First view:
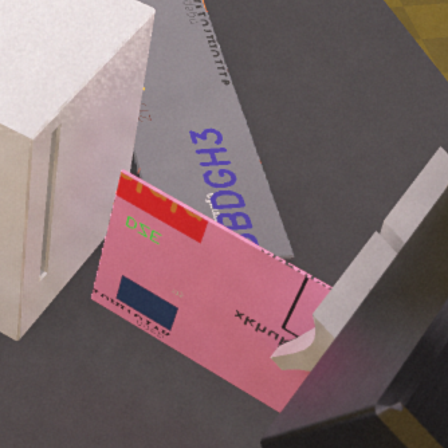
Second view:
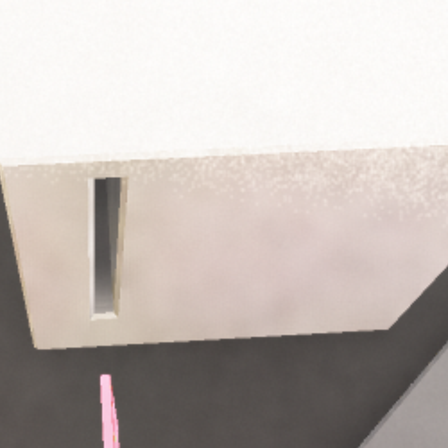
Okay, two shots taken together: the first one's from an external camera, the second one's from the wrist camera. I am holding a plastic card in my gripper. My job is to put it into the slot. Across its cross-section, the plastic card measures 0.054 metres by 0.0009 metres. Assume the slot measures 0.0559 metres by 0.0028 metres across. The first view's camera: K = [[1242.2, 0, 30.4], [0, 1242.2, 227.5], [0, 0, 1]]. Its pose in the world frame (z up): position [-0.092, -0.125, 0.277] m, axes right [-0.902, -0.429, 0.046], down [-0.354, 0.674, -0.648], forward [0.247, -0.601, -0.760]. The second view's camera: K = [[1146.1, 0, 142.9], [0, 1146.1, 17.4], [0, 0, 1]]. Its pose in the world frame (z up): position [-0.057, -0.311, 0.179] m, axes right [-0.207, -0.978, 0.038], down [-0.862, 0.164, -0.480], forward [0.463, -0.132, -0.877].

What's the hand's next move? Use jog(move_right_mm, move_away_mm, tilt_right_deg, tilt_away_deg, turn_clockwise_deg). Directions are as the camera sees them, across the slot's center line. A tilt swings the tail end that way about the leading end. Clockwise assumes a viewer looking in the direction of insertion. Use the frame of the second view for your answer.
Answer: jog(0.3, 0.2, 0, -4, 2)
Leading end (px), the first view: (105,238)
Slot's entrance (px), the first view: (49,208)
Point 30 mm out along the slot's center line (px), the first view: (151,261)
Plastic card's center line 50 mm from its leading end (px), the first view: (282,342)
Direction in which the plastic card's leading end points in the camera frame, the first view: [-0.83, -0.49, 0.27]
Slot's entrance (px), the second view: (105,260)
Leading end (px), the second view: (110,403)
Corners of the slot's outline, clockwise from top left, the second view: (94,180), (122,179), (113,317), (94,318)
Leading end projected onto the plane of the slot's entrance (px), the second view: (103,260)
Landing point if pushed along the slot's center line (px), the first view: (48,208)
